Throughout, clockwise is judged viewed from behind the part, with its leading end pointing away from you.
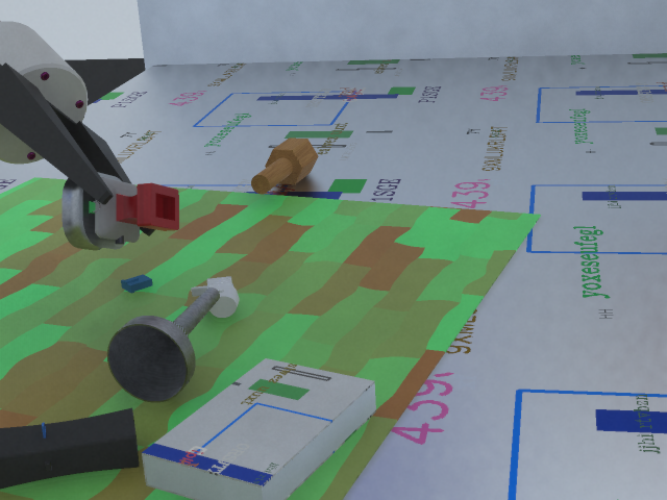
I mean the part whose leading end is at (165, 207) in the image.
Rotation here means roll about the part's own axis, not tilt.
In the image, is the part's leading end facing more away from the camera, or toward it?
Toward
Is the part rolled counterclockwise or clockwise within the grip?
Clockwise
